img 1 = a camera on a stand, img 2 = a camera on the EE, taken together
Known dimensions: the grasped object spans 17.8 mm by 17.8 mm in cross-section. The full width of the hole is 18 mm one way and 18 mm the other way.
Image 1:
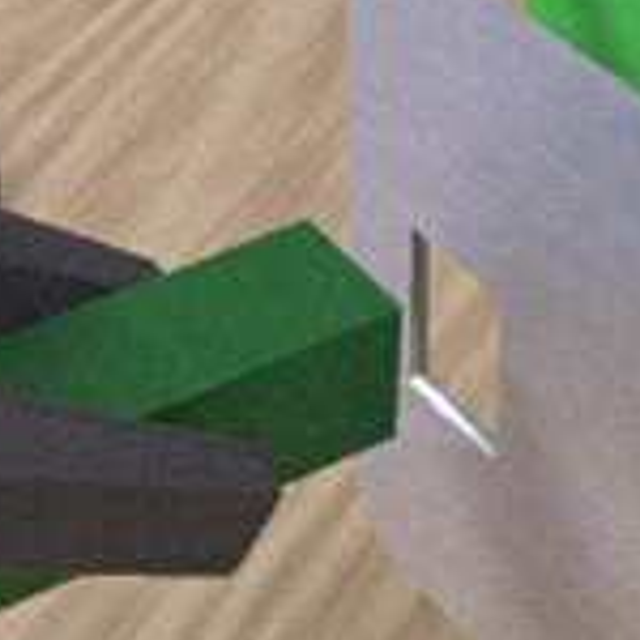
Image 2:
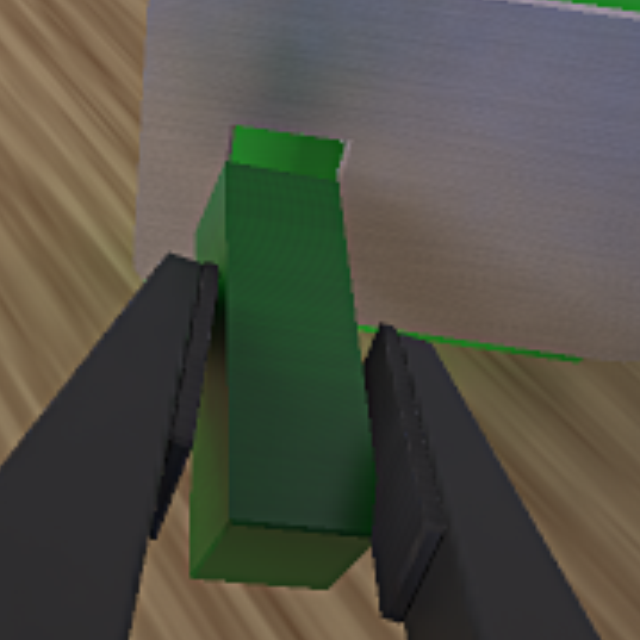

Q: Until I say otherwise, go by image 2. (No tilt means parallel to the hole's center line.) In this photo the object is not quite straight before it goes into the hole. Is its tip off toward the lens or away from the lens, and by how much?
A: Toward the lens, 4°
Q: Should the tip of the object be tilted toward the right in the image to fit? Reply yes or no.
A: yes
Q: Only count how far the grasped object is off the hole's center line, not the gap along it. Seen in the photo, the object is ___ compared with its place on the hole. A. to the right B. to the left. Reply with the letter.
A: B
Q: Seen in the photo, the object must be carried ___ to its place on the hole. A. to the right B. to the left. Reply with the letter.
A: A
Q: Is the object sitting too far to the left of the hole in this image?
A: Yes
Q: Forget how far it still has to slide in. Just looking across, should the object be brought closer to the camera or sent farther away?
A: farther away
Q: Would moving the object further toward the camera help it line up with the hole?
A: No
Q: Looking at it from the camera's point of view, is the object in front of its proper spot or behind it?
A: front
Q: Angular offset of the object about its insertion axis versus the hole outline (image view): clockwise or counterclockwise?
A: clockwise
